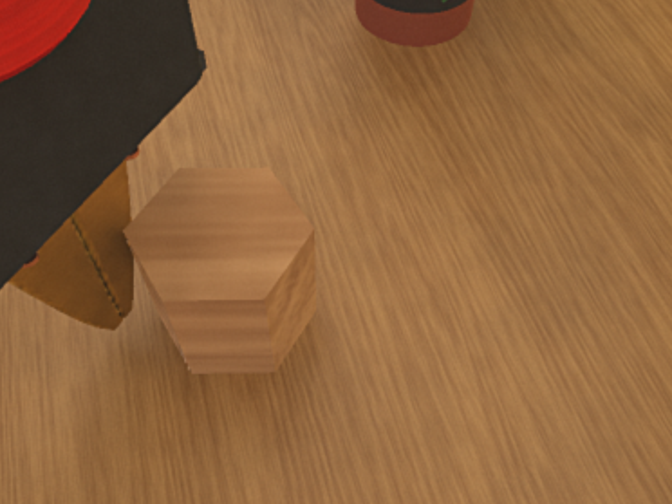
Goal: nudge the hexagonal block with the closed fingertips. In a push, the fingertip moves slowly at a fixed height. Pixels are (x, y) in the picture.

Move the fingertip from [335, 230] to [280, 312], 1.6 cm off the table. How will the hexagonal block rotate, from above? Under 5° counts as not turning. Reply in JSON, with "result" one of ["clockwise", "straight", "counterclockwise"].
{"result": "clockwise"}

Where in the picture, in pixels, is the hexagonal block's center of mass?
[228, 274]

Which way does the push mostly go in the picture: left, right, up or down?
down
